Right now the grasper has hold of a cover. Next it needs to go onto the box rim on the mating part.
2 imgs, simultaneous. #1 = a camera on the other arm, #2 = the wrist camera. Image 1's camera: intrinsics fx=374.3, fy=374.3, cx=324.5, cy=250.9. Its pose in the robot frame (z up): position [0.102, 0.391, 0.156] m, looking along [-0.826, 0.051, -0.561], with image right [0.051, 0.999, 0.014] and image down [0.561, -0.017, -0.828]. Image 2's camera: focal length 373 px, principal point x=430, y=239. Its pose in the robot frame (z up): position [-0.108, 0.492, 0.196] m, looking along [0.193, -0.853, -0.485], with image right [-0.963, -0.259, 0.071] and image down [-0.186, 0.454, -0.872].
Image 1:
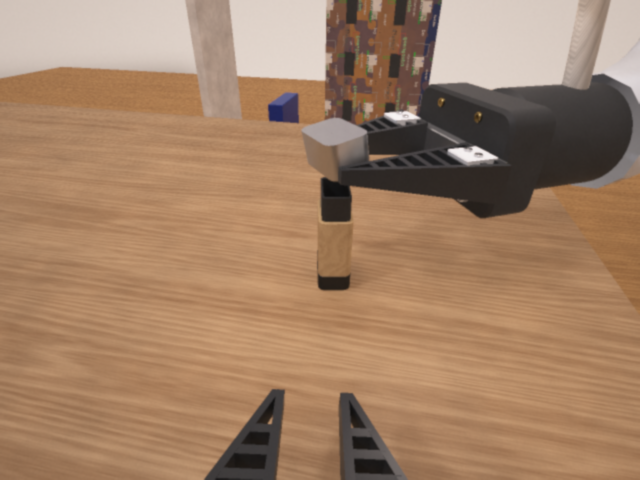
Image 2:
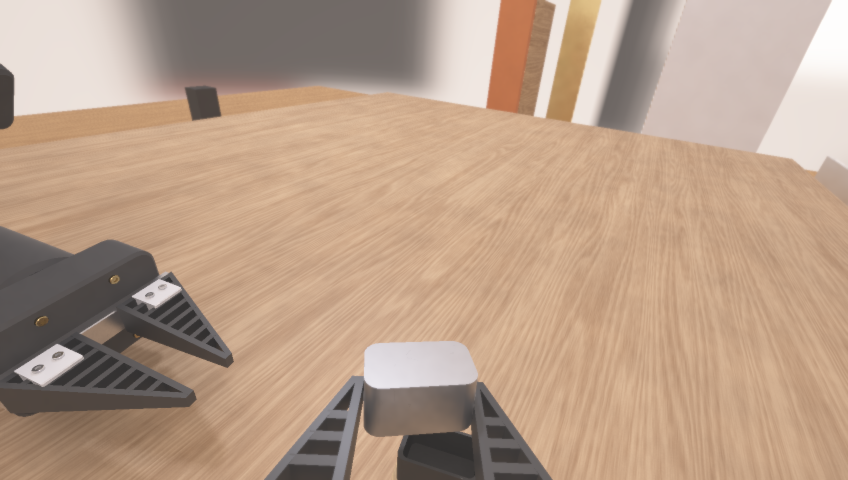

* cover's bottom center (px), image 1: x=337, y=164
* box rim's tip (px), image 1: x=335, y=187
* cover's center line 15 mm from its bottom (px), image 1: x=333, y=137
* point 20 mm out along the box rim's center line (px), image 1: x=336, y=153
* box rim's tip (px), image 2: x=442, y=448
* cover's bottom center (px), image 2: x=416, y=407
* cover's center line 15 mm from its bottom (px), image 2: x=419, y=371
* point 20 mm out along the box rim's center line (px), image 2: x=447, y=412
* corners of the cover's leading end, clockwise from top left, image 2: x=363, y=387, x=459, y=382, x=475, y=430, x=363, y=439
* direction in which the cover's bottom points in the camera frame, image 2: [-0.07, 0.95, 0.32]
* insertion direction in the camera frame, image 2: [-0.07, 0.87, 0.49]
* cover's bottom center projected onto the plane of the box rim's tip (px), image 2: x=413, y=439
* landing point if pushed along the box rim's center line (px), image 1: x=336, y=195

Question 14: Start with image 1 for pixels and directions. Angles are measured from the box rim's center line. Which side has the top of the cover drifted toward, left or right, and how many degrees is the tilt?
Left, 10°

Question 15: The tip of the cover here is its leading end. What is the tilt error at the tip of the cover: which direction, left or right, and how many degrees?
Right, 10°

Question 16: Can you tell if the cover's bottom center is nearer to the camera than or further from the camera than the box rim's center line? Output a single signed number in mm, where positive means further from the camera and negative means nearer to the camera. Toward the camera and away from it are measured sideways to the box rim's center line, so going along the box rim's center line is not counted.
-10.8

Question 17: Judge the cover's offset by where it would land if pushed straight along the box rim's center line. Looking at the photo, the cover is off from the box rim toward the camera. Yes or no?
Yes

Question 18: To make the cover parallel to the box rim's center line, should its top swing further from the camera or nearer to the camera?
further

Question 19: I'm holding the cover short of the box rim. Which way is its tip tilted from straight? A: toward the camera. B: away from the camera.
B

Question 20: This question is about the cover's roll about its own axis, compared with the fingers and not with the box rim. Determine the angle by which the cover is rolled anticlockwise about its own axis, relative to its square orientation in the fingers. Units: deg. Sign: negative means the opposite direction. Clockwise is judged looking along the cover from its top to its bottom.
8

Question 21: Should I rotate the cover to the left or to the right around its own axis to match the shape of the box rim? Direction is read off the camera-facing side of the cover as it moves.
left

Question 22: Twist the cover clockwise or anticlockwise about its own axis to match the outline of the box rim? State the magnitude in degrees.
clockwise, 24 degrees

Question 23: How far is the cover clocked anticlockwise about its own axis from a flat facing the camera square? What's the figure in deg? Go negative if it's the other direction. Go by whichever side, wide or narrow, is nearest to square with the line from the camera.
24

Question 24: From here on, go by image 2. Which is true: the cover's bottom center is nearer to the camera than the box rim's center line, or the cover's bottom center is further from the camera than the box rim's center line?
further

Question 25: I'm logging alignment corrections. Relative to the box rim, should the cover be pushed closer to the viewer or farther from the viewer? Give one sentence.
It should be pushed closer to the viewer.
